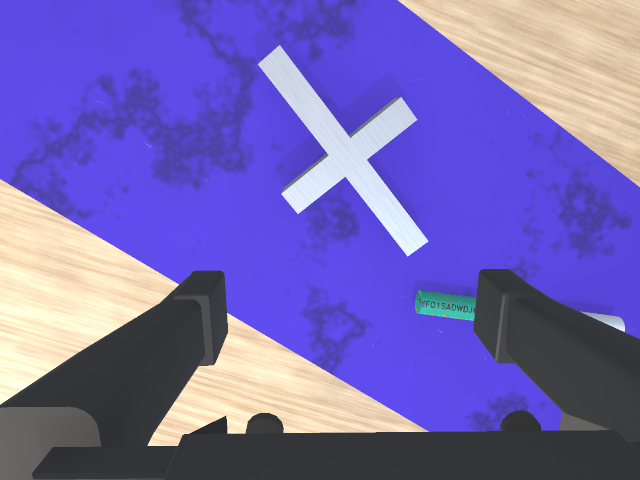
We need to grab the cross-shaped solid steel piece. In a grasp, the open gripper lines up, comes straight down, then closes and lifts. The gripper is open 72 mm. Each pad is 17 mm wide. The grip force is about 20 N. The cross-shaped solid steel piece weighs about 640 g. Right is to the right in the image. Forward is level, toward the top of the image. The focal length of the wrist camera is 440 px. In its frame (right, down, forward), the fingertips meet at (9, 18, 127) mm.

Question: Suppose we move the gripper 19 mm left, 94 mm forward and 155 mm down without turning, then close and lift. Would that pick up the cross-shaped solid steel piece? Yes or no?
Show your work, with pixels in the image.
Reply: Open fingertips: (237, 40) and (363, 40)
Their height above the table: 11 mm
Way in: clear.
The fingers overlap it by 13 mm from their tips.
They only catch its edge, so the first finger pushes it aside.
Answer: No

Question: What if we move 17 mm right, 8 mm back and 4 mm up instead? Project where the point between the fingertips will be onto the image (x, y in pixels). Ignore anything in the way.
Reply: (410, 333)

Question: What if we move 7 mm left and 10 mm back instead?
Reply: (325, 333)

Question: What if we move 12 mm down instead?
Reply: (348, 287)

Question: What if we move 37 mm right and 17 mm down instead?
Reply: (458, 280)

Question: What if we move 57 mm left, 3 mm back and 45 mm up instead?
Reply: (75, 410)

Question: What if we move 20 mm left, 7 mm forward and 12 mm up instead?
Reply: (277, 296)
